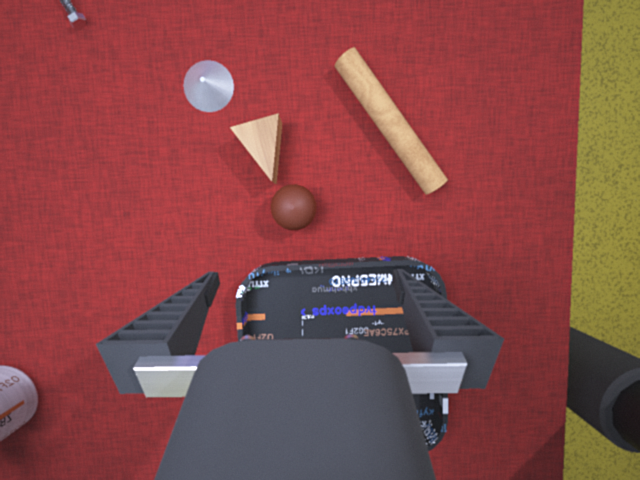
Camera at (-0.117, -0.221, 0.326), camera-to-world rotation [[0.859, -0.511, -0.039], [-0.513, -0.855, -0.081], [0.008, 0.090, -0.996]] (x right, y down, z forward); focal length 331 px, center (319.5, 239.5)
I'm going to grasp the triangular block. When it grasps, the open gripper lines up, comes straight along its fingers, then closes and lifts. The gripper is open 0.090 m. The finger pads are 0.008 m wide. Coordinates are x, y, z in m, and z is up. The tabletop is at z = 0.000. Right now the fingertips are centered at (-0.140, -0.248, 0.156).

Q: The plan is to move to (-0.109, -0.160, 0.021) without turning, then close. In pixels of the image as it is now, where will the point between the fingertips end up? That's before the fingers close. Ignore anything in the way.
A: (289, 147)

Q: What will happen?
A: It's held firmly, and lifts cleanly.

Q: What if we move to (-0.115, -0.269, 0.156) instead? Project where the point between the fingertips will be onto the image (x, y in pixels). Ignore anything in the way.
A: (367, 287)

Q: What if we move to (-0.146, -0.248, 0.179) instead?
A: (292, 293)

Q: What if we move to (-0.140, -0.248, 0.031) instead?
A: (310, 248)

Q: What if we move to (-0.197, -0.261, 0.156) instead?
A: (225, 352)

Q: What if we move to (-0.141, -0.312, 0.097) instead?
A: (353, 337)

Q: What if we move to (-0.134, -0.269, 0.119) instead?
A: (332, 287)

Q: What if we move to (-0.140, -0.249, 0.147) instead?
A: (307, 274)

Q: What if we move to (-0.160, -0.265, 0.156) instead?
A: (290, 323)
